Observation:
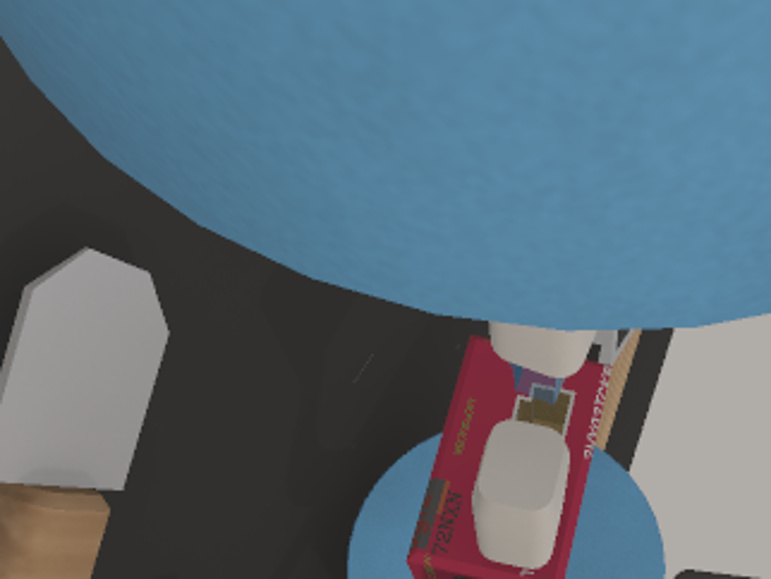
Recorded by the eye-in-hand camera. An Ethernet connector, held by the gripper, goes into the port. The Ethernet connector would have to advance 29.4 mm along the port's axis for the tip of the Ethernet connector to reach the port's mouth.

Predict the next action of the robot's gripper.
Tilt the Ethernet connector's tail end 2° farther from the camera, pivoting on its tip. Roll it 9° counterclockwise, as seen from its tail end. Shift the Ethernet connector 4.5 mm farther from the camera. Then push it straight in.
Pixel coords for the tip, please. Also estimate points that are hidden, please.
(547, 367)
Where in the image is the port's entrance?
(546, 418)
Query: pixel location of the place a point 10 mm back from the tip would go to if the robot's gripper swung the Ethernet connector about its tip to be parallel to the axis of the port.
(550, 335)
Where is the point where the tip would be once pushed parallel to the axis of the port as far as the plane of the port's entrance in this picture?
(542, 440)
